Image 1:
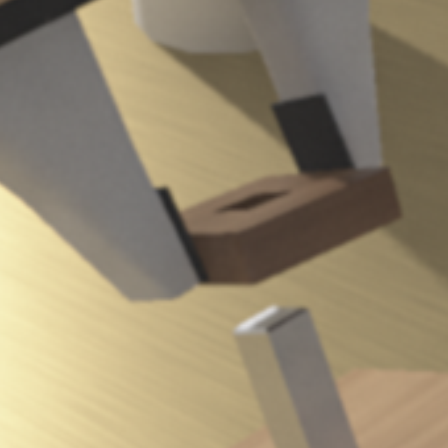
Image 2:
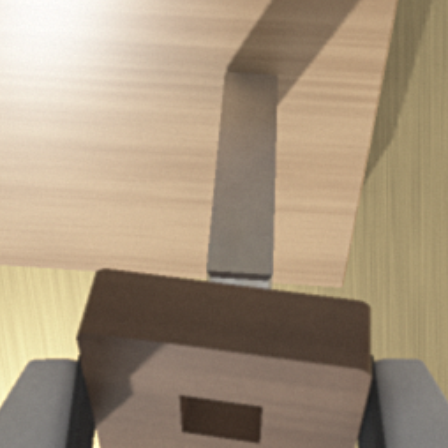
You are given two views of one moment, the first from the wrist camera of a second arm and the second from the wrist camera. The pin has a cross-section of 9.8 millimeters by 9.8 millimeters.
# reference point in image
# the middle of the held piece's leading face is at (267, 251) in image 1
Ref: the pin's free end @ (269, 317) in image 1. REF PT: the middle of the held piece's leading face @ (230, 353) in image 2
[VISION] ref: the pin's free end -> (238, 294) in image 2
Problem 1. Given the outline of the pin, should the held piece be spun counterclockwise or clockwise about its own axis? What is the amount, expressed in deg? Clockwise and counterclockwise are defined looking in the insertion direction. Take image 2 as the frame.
Clockwise, 1°
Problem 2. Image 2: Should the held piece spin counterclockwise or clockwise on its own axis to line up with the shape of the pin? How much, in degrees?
Clockwise, 1°
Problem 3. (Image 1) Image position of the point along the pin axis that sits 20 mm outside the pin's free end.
(229, 209)
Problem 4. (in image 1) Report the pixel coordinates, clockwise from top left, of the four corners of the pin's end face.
(236, 327), (271, 307), (302, 307), (266, 328)
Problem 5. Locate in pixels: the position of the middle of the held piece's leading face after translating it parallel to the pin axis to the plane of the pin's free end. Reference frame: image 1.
(290, 316)
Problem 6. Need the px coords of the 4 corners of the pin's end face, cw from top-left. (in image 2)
(210, 277), (268, 281), (265, 311), (210, 307)
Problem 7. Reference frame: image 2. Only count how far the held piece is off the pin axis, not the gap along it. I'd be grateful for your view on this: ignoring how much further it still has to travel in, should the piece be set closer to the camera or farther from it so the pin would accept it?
farther
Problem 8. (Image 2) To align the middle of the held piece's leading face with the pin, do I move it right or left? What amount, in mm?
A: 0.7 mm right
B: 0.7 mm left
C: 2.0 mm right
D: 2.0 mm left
A
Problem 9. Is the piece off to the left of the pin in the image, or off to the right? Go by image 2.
It's off to the left.
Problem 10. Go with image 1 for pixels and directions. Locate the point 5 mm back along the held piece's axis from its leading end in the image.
(259, 223)
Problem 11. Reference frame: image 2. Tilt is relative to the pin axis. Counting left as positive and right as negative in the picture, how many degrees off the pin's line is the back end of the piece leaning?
4°
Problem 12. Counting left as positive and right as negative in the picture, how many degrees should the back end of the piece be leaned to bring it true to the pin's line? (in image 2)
-4°
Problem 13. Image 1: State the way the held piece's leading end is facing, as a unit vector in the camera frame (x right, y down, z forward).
[0.27, 0.95, 0.17]
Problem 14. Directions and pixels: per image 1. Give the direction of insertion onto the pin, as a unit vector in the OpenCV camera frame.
[0.33, 0.92, 0.19]
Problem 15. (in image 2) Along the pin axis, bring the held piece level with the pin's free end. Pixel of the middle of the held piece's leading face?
(235, 275)
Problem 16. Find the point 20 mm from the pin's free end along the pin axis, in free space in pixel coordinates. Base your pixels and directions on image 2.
(230, 434)
